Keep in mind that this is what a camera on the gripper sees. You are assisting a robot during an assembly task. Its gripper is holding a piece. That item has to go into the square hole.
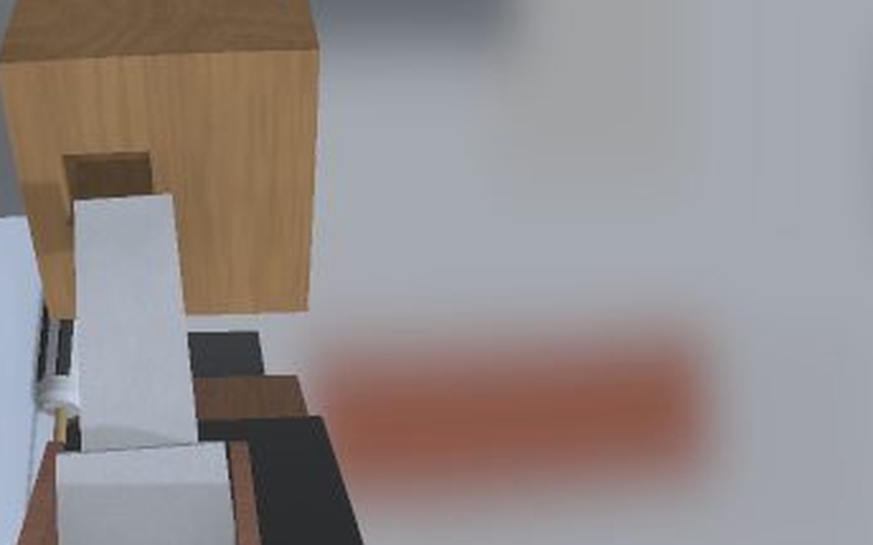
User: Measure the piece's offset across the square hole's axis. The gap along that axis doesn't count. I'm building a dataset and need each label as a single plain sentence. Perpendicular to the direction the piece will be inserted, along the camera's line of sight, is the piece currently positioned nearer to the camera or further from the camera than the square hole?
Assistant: It is positioned further from the camera.
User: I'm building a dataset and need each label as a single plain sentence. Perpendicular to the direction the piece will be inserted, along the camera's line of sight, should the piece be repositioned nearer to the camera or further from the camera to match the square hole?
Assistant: It should be repositioned nearer to the camera.
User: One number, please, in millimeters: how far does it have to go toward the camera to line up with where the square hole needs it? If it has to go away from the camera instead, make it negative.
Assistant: +3.1 mm
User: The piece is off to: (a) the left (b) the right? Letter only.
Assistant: b
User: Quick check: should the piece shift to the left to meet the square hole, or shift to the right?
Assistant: It should shift to the left.
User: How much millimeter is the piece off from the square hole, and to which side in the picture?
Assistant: 4.9 mm to the right
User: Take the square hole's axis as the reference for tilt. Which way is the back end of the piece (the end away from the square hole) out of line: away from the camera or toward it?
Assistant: Away from the camera
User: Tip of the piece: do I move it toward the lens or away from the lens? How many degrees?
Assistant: Away from the lens, 9°
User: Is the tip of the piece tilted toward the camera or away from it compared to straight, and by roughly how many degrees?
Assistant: Toward the camera, 9°
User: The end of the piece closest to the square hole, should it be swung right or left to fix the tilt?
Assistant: It should be swung right.
